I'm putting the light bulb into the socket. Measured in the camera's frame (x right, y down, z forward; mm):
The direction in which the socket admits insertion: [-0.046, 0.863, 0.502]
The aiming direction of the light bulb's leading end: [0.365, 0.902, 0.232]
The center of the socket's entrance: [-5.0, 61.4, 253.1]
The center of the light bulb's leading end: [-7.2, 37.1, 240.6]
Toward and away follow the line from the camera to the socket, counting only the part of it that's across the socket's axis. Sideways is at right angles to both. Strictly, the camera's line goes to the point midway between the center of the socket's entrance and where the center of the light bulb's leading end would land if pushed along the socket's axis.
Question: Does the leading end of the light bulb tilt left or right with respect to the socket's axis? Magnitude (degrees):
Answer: 24 degrees right

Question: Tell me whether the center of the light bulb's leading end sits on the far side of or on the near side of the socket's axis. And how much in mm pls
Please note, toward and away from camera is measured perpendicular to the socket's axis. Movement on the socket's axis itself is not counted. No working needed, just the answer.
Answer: 1.4 mm to the far side

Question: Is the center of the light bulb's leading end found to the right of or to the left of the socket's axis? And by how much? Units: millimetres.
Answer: 3.5 mm left

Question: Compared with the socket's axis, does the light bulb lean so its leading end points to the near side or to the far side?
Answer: Near side
